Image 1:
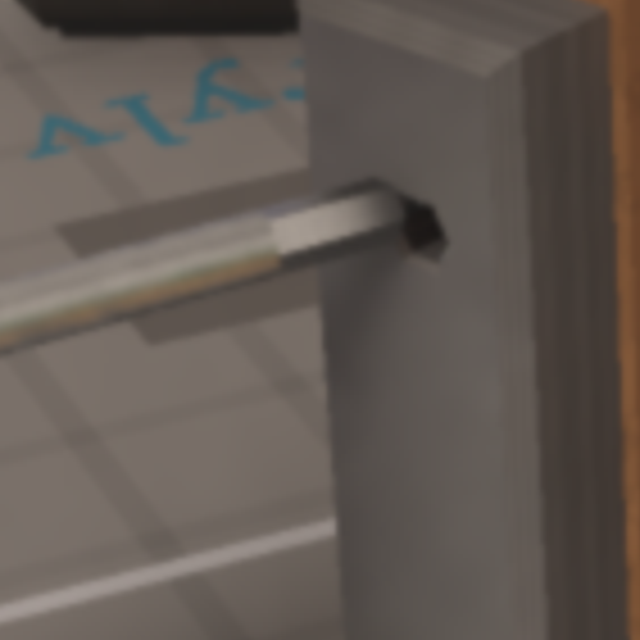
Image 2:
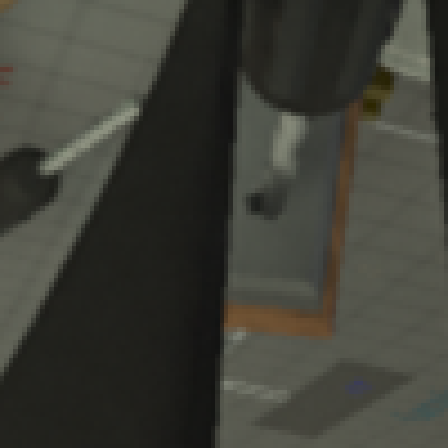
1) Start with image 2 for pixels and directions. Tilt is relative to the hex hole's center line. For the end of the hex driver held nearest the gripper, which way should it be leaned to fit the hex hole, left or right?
left

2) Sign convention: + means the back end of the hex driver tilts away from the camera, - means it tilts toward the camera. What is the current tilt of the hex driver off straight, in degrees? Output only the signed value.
-8

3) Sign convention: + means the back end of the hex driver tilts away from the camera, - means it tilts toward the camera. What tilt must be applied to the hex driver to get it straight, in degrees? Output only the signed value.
+8

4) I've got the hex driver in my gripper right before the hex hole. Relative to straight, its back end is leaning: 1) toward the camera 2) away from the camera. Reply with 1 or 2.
1

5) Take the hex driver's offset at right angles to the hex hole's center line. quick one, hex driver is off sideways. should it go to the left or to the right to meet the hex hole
to the left

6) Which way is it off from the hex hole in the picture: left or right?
Right

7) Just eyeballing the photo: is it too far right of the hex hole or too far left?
It's too far right.

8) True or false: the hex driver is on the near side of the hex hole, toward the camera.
True

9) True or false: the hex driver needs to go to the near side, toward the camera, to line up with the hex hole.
False

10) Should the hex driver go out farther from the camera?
Yes
